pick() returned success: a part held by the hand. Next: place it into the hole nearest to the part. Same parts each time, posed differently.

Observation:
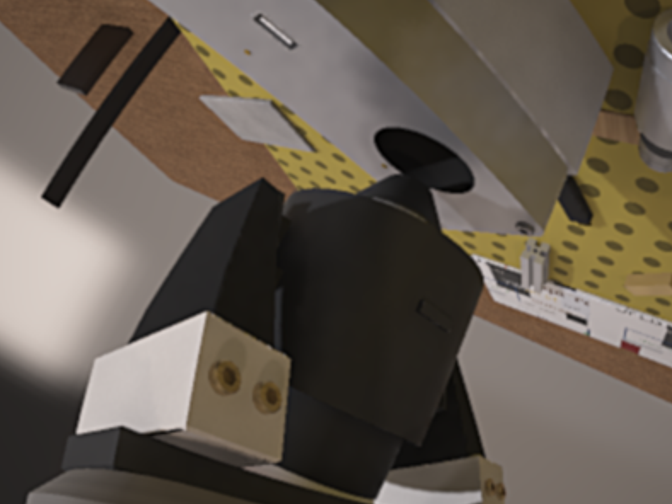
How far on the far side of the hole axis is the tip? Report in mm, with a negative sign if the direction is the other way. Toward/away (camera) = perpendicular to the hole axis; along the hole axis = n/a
6.5
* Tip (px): [409, 188]
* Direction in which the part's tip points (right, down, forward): [0.41, -0.87, 0.28]
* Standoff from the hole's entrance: 6.4 mm

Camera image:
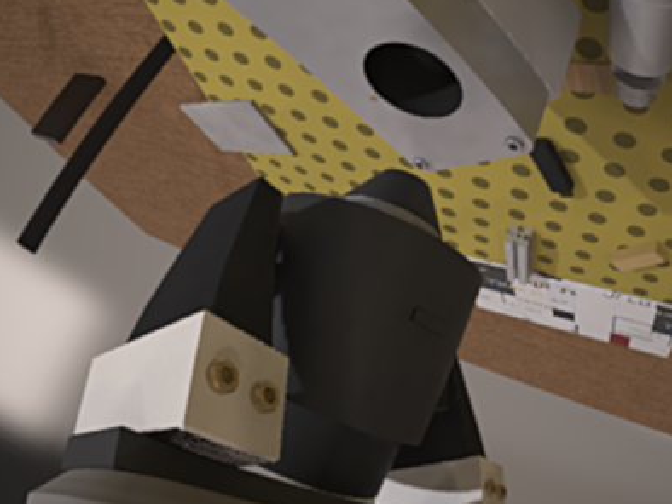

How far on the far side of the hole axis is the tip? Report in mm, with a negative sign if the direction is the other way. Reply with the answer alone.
7.6
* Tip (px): [406, 181]
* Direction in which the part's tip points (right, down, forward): [0.39, -0.90, 0.20]
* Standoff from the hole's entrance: 26.2 mm

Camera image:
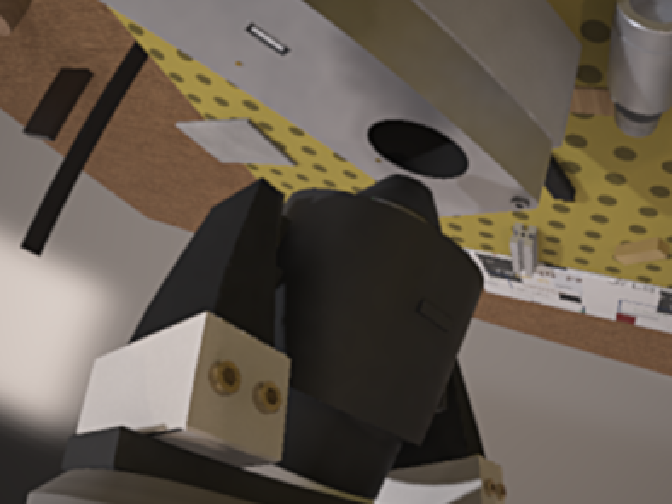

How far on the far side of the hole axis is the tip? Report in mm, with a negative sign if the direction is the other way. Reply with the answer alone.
1.5
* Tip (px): [409, 188]
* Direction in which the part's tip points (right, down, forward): [0.41, -0.87, 0.28]
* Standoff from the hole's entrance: 11.4 mm

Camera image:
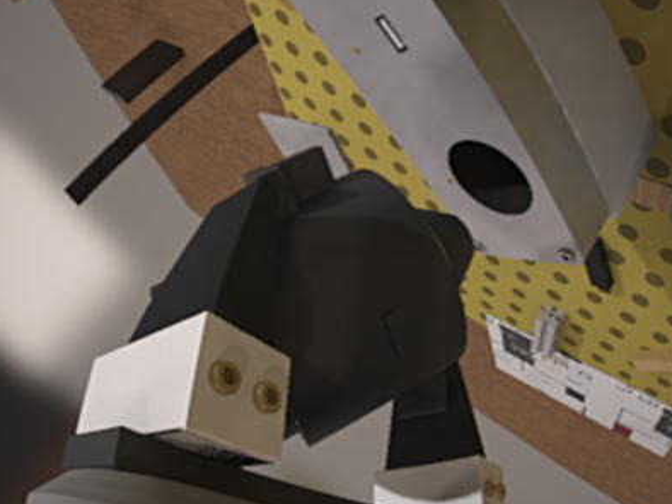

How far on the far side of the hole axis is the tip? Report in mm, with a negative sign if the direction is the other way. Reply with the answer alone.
-3.6
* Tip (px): [459, 236]
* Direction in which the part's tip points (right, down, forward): [0.86, -0.44, 0.26]
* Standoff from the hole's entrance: 24.2 mm

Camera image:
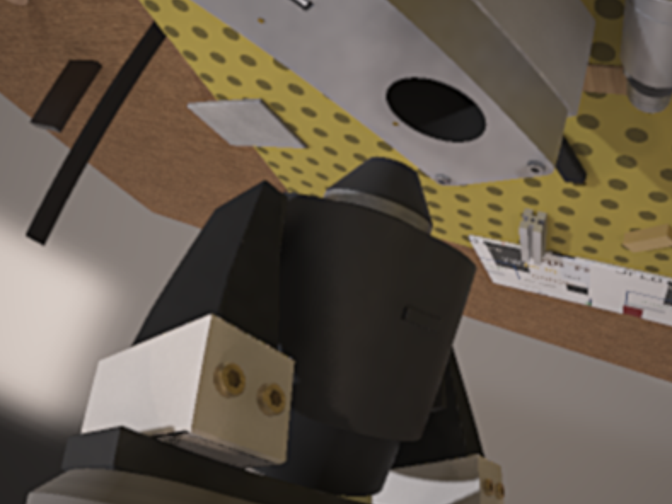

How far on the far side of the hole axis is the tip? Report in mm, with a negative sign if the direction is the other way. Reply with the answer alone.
-2.8
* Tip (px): [393, 168]
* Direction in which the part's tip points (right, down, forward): [0.33, -0.94, 0.12]
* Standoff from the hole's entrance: 23.5 mm

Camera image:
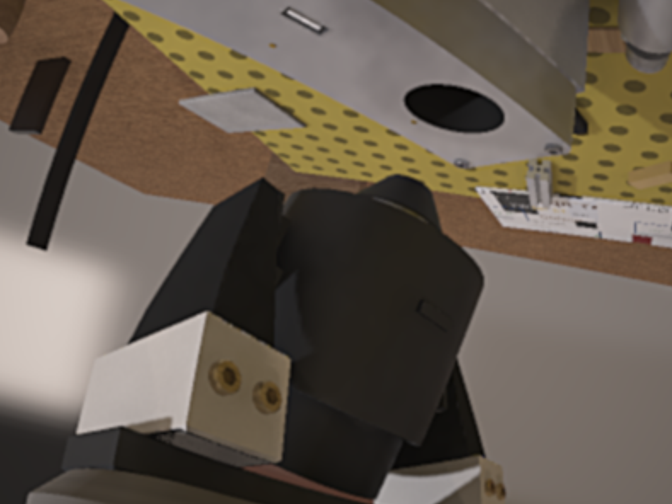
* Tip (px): [409, 188]
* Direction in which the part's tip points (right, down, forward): [0.41, -0.87, 0.28]
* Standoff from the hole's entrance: 27.6 mm

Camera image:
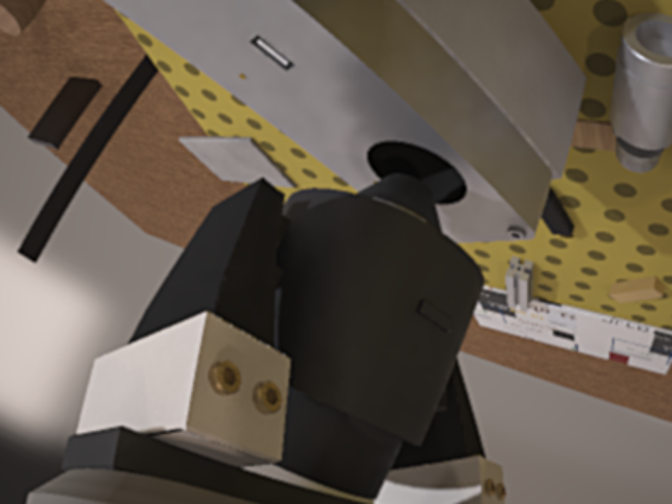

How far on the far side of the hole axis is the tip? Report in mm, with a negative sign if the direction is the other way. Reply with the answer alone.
0.0
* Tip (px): [409, 188]
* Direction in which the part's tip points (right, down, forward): [0.41, -0.87, 0.28]
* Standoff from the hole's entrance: 5.0 mm

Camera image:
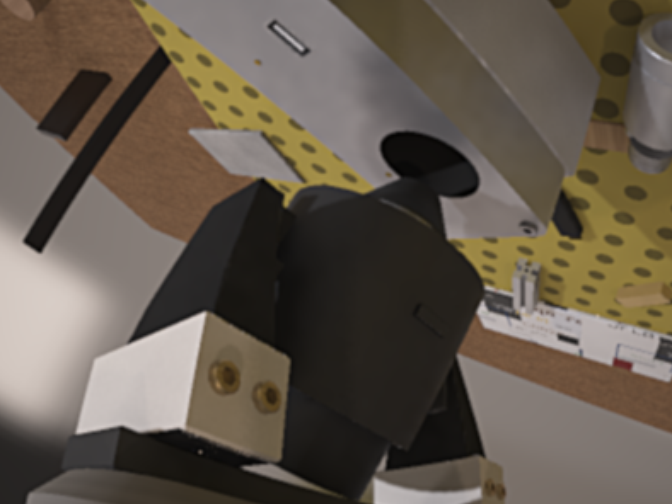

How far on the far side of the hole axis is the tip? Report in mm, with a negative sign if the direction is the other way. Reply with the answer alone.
2.6
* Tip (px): [418, 193]
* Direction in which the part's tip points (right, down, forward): [0.48, -0.83, 0.28]
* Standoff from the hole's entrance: 8.0 mm
